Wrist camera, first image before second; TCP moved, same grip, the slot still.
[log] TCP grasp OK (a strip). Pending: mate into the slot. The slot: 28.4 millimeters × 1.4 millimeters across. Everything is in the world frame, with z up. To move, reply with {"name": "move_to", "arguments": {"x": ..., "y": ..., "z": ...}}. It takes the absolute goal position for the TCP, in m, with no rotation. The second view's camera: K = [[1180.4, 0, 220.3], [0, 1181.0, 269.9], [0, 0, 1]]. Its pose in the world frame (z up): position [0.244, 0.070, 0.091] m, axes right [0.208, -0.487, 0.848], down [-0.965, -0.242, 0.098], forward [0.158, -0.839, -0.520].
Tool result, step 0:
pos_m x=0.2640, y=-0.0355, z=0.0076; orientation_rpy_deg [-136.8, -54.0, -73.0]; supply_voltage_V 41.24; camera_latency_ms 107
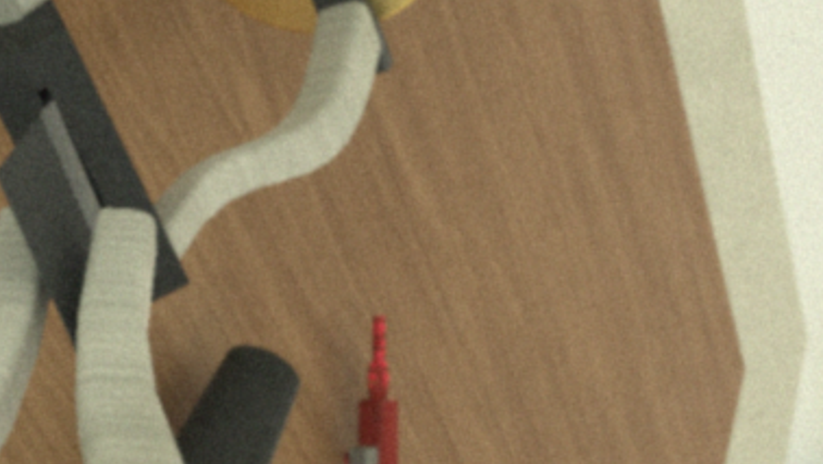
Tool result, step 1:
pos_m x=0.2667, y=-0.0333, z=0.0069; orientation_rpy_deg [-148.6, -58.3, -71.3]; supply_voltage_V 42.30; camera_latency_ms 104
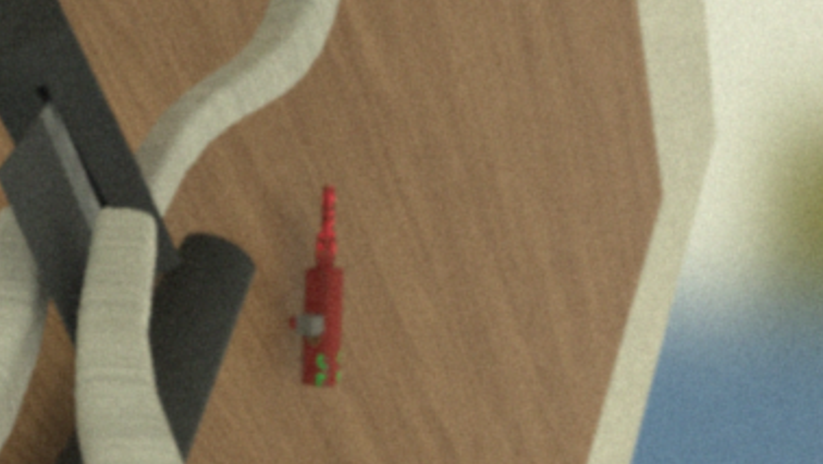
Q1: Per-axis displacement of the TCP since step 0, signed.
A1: x=0.0027, y=0.0022, z=-0.0007
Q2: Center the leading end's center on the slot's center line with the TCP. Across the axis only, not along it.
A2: {"name": "move_to", "arguments": {"x": 0.2667, "y": -0.0334, "z": 0.0070}}
